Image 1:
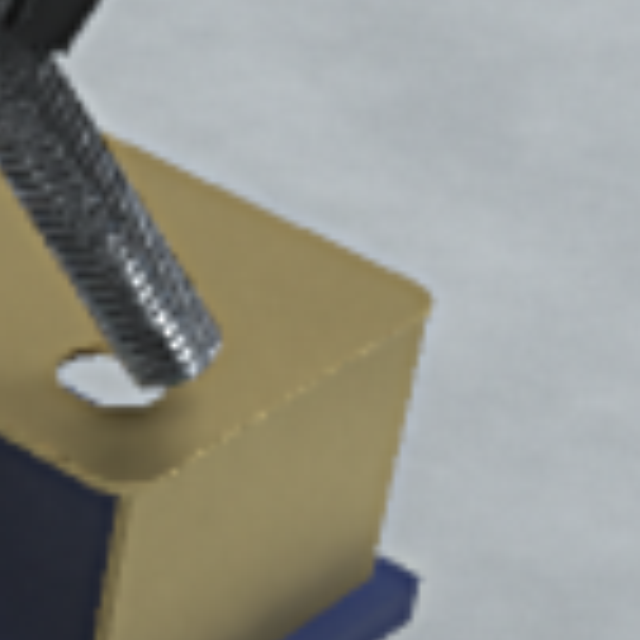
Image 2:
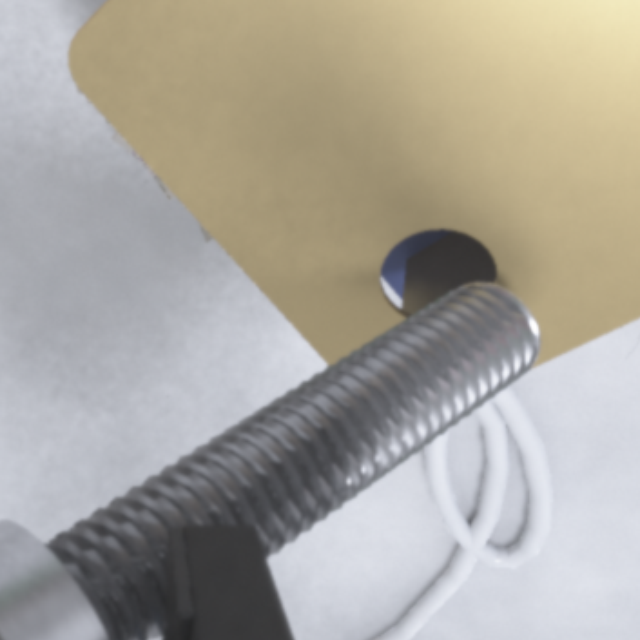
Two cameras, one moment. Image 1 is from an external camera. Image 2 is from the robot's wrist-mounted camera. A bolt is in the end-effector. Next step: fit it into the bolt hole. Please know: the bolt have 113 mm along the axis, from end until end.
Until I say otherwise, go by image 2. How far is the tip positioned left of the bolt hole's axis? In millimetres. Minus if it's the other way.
-9.4
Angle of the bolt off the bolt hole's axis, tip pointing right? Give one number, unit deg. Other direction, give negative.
34
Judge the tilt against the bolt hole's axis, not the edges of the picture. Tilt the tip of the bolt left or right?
Left
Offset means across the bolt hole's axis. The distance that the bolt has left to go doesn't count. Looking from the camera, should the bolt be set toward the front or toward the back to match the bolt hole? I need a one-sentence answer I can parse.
It should be set toward the front.
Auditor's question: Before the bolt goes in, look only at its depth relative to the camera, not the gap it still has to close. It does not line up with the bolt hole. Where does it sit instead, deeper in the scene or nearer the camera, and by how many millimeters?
Deeper in the scene, 6.6 mm
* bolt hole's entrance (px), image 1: [111, 376]
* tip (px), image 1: [175, 356]
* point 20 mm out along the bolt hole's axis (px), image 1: [126, 288]
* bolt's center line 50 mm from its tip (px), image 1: [59, 168]
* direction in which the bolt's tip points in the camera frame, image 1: [0.51, 0.71, 0.49]
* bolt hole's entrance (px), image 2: [437, 278]
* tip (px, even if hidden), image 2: [491, 329]
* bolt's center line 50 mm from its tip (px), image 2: [306, 452]
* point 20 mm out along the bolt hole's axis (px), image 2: [434, 334]
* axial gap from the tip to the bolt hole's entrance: 8.2 mm
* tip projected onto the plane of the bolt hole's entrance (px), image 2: [490, 306]
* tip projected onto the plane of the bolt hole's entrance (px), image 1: [169, 391]
